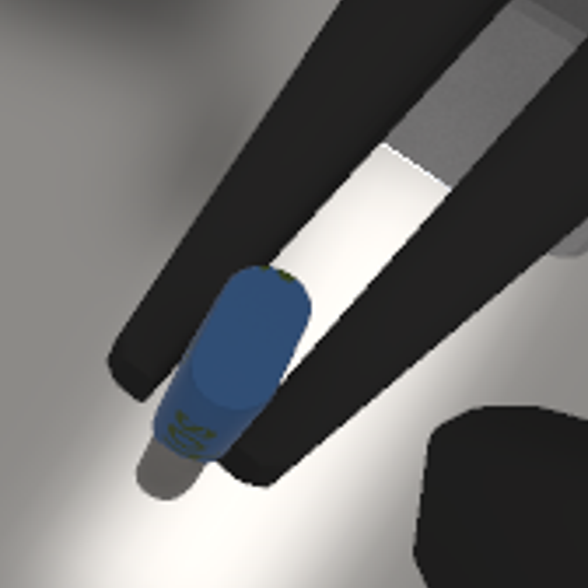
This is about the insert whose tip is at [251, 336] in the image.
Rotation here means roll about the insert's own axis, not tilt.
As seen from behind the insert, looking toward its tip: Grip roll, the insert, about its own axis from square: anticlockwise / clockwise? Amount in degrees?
clockwise, 14 degrees
